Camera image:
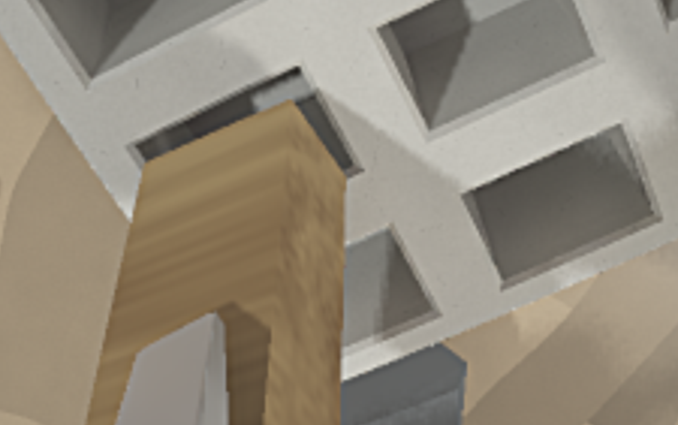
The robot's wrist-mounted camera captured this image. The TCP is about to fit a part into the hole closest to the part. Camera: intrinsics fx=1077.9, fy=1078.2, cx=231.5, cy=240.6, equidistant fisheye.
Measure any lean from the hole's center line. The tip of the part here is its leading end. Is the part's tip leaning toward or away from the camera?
It's leaning toward the camera.
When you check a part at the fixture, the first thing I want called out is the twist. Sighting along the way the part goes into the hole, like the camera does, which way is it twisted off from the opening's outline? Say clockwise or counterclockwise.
counterclockwise
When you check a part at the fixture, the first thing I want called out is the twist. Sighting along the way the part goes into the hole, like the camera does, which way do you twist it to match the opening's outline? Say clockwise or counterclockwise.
clockwise
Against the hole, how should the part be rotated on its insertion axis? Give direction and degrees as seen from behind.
Clockwise 3°
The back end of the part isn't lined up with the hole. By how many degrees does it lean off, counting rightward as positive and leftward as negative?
-4°
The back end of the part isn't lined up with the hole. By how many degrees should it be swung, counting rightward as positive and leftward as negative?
+4°
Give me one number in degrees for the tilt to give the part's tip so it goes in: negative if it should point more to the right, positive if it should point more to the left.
+4°
